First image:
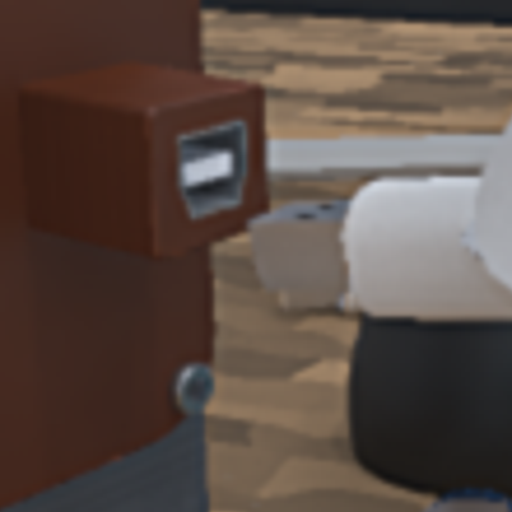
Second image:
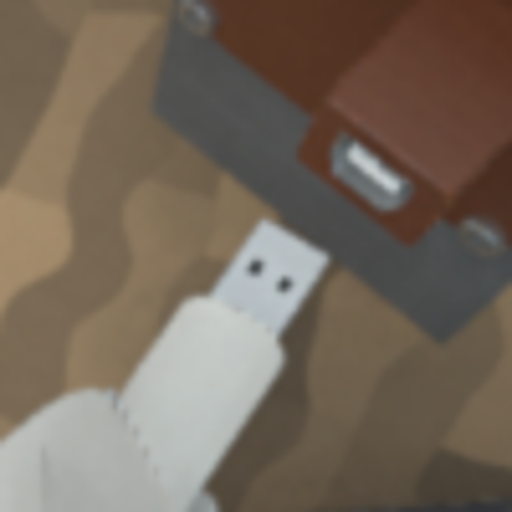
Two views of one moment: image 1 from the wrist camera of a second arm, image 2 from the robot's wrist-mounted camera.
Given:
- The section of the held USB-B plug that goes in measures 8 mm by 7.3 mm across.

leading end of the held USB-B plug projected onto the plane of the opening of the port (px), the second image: (344, 191)

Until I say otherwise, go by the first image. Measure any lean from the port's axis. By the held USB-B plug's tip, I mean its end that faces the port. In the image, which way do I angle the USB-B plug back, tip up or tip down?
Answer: Tip up

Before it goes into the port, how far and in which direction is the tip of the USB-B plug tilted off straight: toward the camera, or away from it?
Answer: 5° toward the camera

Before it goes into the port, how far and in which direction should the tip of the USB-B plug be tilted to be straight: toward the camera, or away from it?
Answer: 5° away from the camera
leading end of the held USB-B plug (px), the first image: (275, 247)

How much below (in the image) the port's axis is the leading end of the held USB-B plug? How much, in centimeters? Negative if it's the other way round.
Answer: 0.6

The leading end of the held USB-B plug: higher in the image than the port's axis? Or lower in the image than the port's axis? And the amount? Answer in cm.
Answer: lower, 0.6 cm
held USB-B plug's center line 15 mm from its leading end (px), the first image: (403, 247)
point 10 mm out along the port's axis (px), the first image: (286, 184)
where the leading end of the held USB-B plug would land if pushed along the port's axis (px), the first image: (207, 232)
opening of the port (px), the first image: (213, 170)
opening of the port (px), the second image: (367, 176)
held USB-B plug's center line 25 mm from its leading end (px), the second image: (168, 429)
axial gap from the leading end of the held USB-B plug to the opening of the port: 0.9 cm
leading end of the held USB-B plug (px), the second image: (288, 251)
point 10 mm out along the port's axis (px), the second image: (305, 243)
